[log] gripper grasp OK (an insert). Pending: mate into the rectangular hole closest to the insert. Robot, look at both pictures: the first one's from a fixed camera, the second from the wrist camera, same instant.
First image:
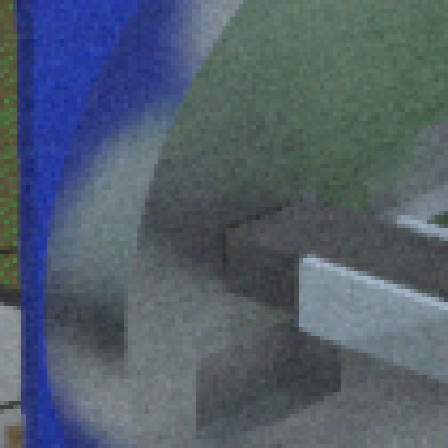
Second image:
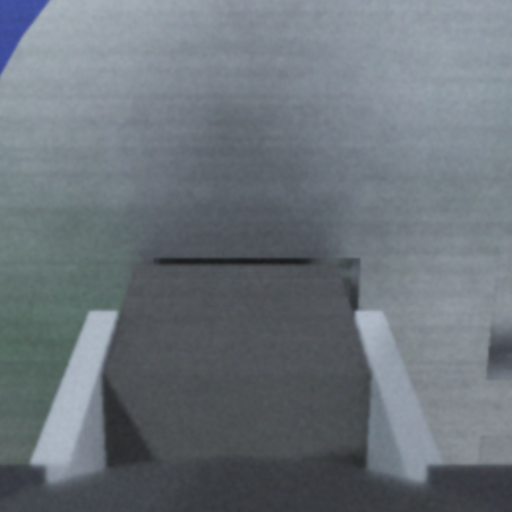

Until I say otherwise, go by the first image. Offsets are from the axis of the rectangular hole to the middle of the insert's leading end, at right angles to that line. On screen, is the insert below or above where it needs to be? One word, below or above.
below

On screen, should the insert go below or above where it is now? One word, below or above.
above

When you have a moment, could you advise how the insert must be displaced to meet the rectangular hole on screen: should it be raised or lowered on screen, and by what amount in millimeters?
Raised, 2 mm

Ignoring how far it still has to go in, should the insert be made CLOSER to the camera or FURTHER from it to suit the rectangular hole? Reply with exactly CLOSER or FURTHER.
FURTHER

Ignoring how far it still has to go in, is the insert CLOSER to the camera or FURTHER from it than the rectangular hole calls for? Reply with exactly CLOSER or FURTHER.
CLOSER

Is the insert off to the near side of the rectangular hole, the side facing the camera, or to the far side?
near
